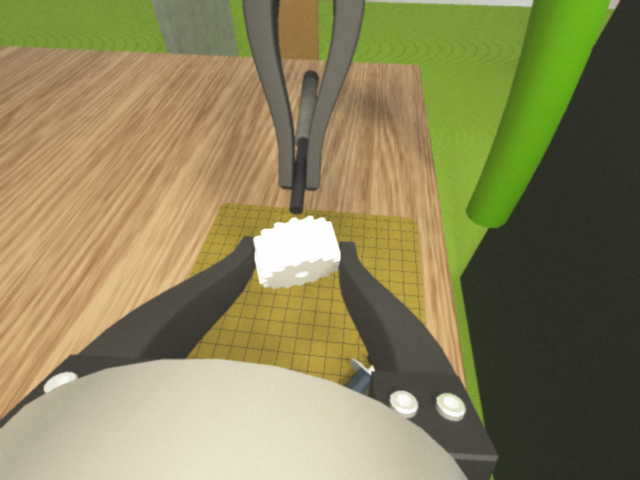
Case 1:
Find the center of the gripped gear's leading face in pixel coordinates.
(292, 236)

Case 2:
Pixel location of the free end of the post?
(296, 210)

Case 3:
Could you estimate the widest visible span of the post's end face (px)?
14

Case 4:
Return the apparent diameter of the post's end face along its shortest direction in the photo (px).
9

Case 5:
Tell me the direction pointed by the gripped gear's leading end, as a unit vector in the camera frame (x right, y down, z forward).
[-0.26, -0.90, 0.35]

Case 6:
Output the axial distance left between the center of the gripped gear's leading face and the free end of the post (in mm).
13.6

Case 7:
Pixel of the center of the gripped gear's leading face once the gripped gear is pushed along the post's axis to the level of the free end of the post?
(295, 212)

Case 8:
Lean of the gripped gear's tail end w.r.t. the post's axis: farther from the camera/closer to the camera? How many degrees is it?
10° farther

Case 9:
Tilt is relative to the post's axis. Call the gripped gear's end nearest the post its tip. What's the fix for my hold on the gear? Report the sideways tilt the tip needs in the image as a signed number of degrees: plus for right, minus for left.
19°

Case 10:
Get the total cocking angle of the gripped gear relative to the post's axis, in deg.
22
